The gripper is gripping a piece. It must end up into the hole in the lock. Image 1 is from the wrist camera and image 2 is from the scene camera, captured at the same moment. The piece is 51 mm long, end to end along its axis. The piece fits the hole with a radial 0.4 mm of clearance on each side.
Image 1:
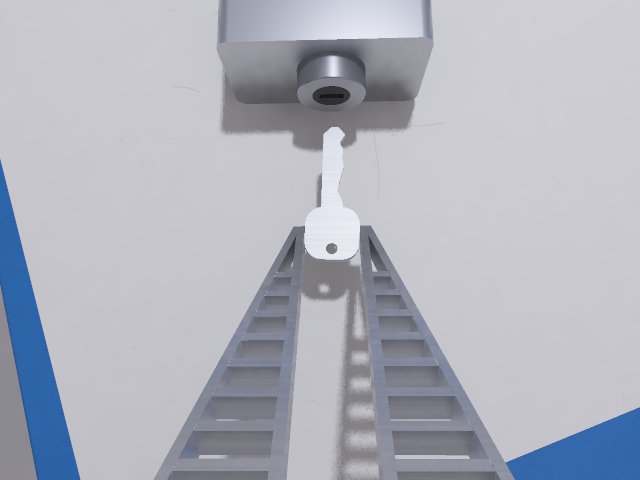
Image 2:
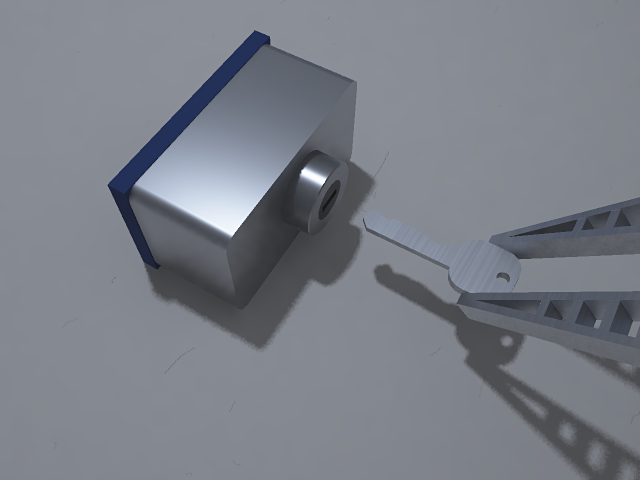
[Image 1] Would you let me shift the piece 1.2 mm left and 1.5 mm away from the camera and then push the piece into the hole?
No. That move goes the wrong way. Swing the piece's rear end 4 deg away from the camera, pivoting on its leading end. Move the piece 1.2 mm left and 1.5 mm toward the camera. Then push it straight in.
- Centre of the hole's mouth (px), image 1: (331, 95)
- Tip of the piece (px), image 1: (334, 128)
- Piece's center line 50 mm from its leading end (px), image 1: (331, 258)
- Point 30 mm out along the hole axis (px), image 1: (332, 171)
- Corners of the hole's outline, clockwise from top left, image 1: (319, 94), (343, 93), (343, 97), (319, 98)
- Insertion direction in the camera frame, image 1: [0.00, -0.98, 0.22]
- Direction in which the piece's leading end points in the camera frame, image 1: [0.03, -0.96, 0.29]
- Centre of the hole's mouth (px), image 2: (329, 199)
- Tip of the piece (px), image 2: (364, 216)
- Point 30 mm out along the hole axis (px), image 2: (412, 240)
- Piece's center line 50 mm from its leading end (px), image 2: (511, 285)
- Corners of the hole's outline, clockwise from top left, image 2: (336, 187), (336, 192), (322, 212), (322, 207)
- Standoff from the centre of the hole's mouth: 12.5 mm
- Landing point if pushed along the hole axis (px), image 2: (331, 200)
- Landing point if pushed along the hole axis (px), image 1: (334, 97)
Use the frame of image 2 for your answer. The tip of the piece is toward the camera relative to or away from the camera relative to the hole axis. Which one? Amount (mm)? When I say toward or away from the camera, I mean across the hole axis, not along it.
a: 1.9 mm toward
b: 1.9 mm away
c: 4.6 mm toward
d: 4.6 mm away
b
